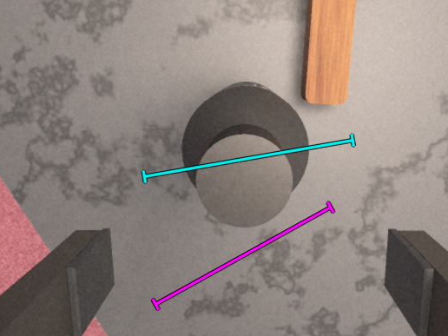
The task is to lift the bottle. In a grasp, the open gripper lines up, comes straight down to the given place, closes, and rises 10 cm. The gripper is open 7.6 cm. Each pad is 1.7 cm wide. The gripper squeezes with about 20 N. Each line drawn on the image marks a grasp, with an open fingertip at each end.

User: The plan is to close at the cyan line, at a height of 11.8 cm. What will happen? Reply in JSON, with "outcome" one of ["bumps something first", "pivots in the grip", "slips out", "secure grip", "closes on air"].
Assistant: {"outcome": "secure grip"}
